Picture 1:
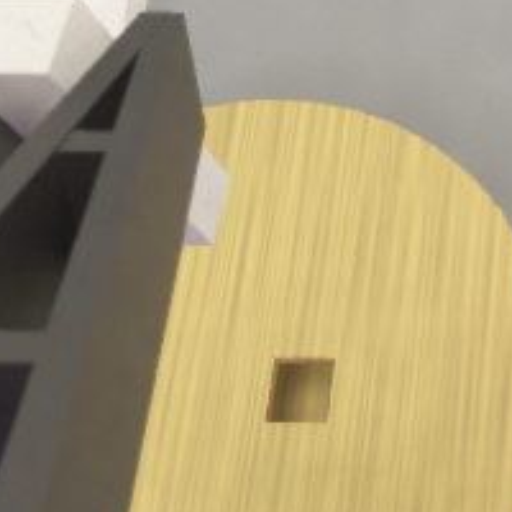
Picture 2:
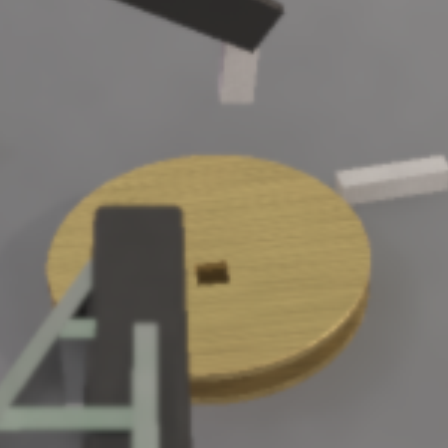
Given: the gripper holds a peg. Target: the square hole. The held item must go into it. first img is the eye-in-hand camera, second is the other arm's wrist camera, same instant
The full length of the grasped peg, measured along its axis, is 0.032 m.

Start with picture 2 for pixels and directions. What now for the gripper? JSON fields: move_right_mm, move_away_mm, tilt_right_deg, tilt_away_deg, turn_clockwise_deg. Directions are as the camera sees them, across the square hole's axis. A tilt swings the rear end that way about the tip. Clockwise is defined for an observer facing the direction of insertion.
{"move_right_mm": -7.8, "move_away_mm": 2.8, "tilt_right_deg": -7, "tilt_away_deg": -5, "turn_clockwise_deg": -1}
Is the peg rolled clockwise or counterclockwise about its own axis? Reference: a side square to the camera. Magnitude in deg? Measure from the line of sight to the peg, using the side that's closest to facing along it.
Unclear from this view: probably between 6° clockwise and 31° counterclockwise. I'd look again from closer, or from another side.
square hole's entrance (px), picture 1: (299, 390)
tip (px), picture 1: (186, 211)
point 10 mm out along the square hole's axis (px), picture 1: (277, 376)
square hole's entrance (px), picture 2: (211, 272)
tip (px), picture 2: (235, 95)
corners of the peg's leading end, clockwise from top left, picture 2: (217, 87), (249, 88), (252, 103), (220, 103)
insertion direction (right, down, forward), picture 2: [0.09, 0.79, 0.61]
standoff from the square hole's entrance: 55.8 mm
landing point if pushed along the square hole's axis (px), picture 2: (242, 278)
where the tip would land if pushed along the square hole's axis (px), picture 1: (332, 333)
